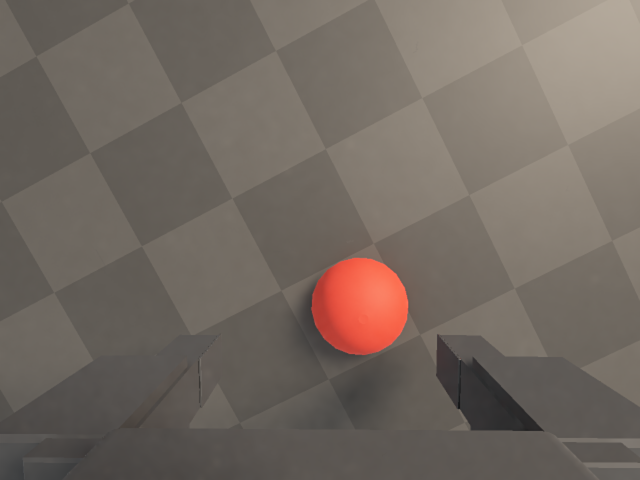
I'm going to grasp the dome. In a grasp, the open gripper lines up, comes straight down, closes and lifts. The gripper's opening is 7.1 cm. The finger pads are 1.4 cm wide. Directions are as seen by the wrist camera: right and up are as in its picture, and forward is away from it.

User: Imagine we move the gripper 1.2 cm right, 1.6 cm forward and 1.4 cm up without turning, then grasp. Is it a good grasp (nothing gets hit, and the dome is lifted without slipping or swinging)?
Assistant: Yes.

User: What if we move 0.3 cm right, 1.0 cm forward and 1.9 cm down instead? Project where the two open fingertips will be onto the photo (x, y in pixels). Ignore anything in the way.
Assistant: (236, 399) and (435, 400)

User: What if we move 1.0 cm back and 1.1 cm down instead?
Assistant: (213, 401) and (446, 402)
